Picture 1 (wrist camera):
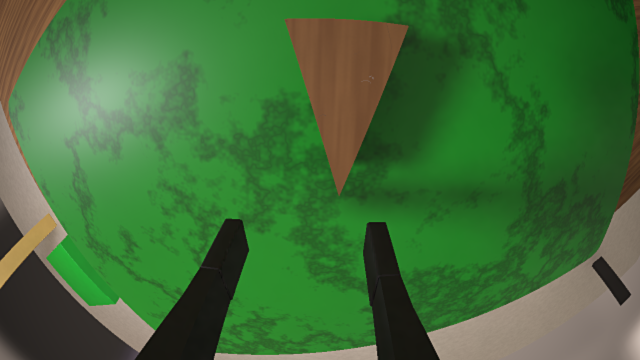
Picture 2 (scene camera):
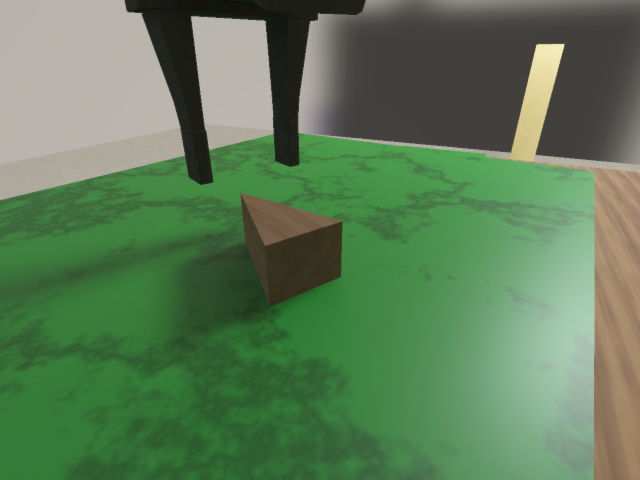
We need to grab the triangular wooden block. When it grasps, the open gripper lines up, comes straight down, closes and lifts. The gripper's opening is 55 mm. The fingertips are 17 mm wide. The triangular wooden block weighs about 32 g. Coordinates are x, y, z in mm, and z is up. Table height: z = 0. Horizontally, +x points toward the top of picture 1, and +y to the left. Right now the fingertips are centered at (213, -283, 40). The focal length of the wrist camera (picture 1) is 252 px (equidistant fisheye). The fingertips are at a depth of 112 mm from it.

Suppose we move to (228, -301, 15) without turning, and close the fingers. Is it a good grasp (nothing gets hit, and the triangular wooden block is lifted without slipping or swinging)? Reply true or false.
true
